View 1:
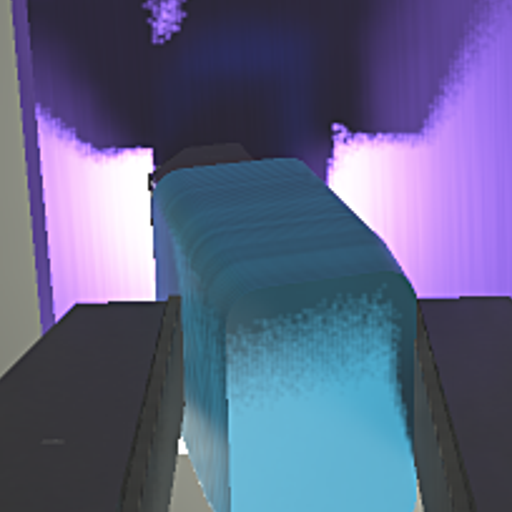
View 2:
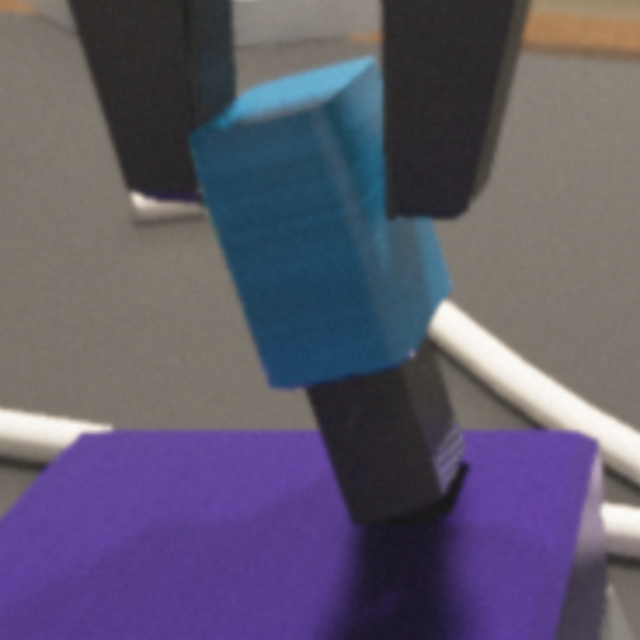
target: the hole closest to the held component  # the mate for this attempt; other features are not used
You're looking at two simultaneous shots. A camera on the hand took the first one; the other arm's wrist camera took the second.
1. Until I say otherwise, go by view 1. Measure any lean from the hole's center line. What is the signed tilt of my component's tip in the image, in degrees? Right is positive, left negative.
-12.5°
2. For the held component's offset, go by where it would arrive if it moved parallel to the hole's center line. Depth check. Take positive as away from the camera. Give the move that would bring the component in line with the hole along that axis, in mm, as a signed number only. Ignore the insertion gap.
+0.9
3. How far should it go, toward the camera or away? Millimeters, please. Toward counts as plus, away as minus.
-0.9 mm
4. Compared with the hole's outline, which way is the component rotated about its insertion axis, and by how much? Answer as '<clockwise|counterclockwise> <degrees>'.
clockwise 1.9
